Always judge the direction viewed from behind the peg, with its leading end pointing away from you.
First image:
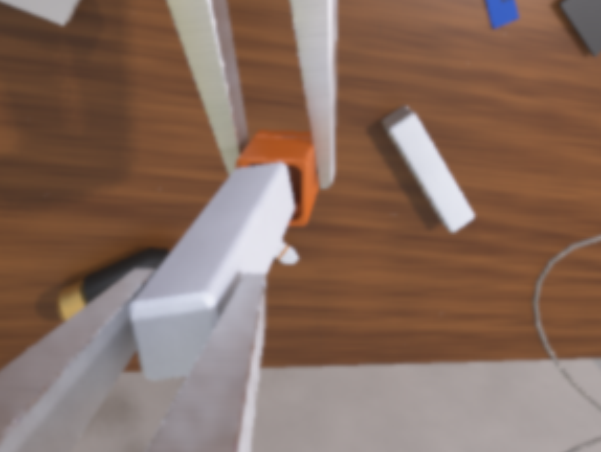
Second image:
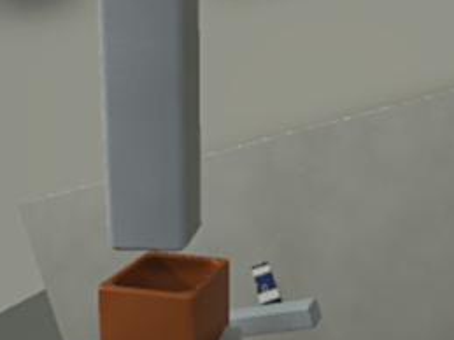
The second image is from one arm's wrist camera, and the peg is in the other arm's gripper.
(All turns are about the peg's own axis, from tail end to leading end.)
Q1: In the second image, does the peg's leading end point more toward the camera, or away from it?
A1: away
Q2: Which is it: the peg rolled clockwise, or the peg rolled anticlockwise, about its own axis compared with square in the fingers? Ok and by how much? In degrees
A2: anticlockwise, 10.8 degrees
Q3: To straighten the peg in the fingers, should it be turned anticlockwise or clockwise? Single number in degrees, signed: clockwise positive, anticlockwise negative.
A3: 10.8
